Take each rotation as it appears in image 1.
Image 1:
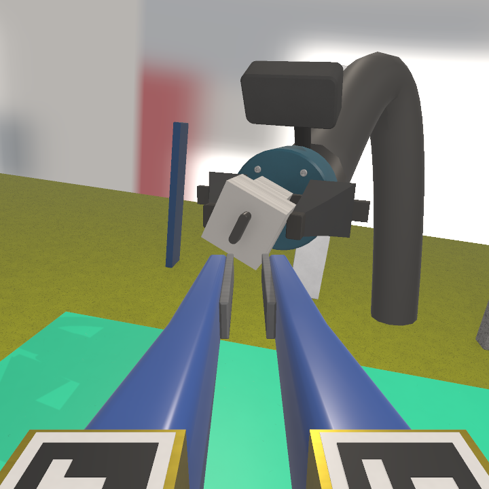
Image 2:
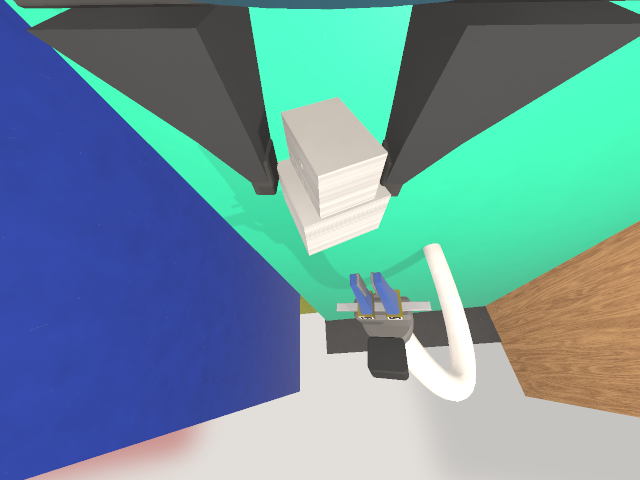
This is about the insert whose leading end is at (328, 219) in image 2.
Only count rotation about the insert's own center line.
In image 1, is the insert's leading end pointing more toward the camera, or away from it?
toward
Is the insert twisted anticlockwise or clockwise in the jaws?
clockwise
